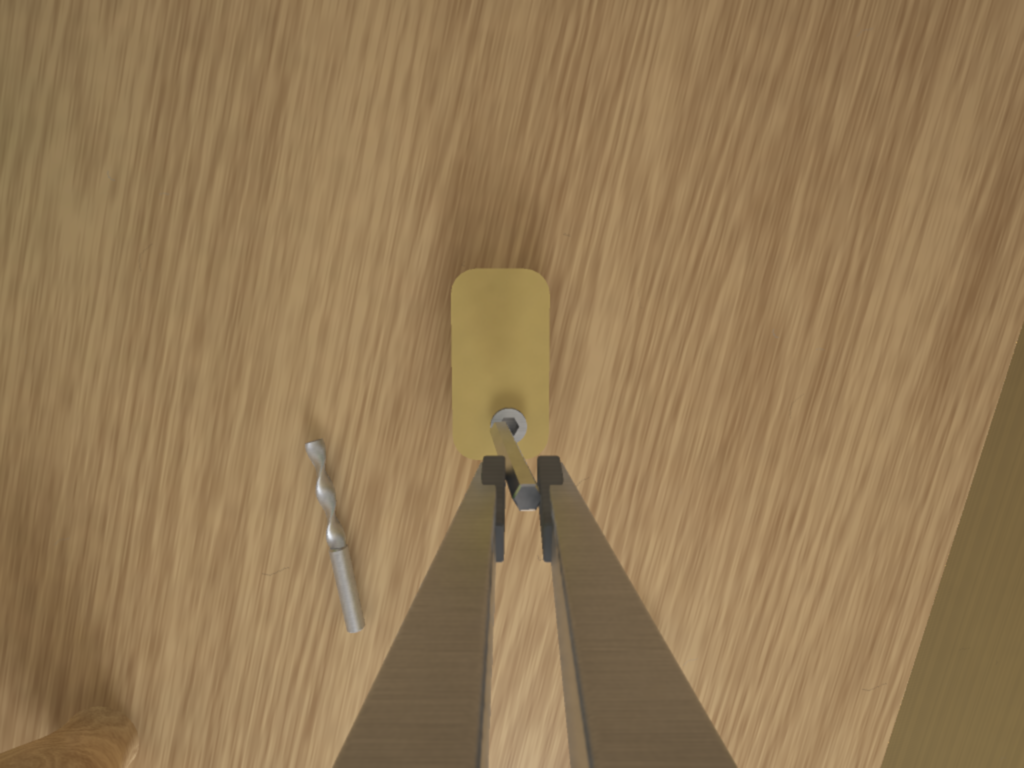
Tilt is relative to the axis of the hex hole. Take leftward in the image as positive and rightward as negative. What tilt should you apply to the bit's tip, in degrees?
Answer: -4°

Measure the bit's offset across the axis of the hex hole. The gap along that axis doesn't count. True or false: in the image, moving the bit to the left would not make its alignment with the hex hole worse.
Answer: False

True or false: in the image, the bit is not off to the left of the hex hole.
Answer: False
